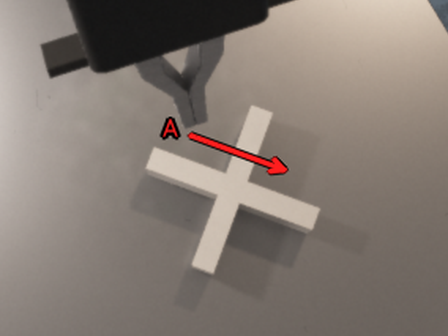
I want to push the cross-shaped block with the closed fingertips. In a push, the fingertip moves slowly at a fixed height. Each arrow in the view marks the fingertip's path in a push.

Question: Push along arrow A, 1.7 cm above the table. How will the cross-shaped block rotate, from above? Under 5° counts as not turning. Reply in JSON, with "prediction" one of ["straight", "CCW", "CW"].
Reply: {"prediction": "CW"}
